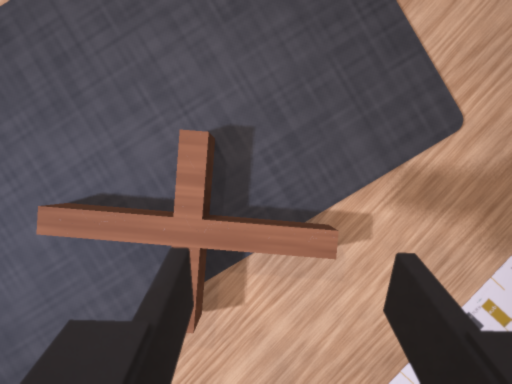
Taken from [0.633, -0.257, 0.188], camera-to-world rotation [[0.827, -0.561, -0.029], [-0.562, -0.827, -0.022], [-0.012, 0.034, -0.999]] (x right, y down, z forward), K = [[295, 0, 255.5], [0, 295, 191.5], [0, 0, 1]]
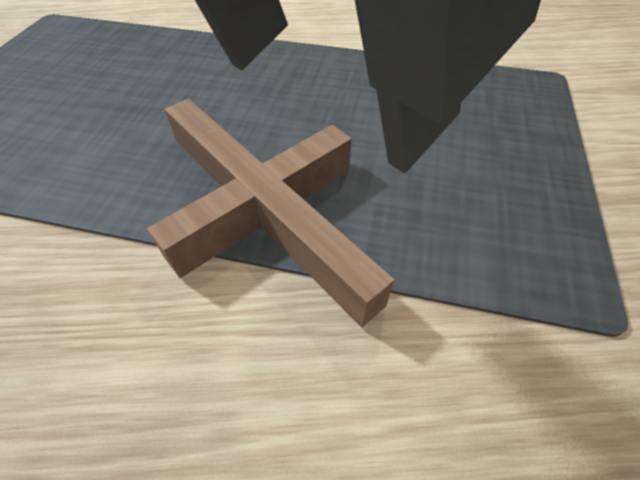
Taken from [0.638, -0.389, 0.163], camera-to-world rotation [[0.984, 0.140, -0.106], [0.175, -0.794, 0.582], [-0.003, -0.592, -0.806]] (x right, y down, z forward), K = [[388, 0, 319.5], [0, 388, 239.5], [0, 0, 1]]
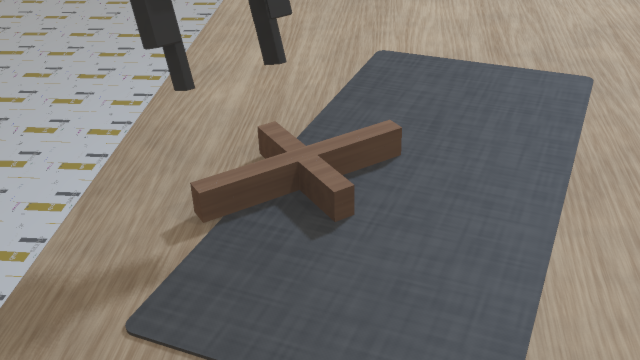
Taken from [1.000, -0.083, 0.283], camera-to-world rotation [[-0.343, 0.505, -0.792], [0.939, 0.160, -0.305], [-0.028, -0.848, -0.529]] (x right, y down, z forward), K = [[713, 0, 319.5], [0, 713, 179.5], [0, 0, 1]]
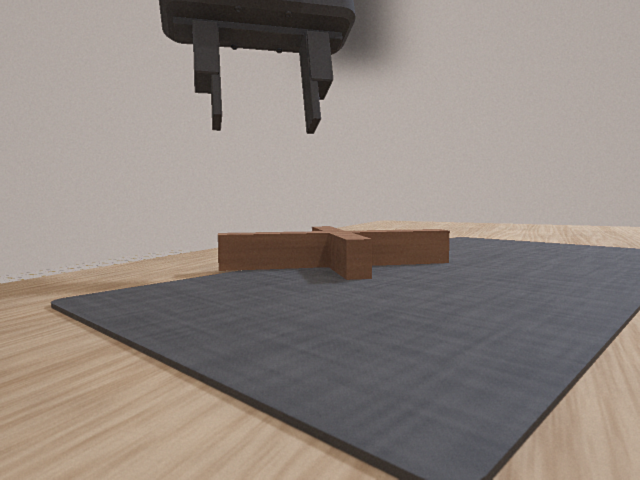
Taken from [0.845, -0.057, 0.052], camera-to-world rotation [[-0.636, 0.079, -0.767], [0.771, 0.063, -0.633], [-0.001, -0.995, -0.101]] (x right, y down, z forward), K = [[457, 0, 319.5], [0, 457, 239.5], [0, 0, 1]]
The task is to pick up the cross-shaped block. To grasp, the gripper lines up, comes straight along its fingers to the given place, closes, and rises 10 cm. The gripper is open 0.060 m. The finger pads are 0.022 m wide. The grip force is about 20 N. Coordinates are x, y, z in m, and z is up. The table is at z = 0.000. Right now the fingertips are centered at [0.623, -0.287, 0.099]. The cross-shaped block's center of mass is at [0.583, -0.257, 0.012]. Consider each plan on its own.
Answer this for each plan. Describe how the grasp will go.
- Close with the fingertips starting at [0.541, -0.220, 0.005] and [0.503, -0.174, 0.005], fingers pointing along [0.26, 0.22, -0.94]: A finger hits the cross-shaped block on the way in.
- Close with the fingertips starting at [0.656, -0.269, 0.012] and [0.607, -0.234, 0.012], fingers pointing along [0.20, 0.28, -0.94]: A finger hits the cross-shaped block on the way in.
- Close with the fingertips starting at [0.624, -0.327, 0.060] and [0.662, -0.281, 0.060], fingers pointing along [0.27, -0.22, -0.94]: The fingers miss it, and close on air.
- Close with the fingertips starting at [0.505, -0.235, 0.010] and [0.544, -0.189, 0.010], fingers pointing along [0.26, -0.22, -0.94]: It's held firmly, and lifts cleanly.
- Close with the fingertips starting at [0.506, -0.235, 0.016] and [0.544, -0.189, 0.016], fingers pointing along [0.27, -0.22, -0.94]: It's held firmly, and lifts cleanly.
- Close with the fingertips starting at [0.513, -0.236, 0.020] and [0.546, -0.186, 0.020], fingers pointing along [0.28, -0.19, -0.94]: It's held firmly, and lifts cleanly.
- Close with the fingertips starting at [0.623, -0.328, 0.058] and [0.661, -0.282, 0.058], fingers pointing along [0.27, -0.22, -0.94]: The fingers miss it, and close on air.
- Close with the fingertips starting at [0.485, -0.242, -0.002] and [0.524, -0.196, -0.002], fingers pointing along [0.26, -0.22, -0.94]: A finger hits the table on the way in.
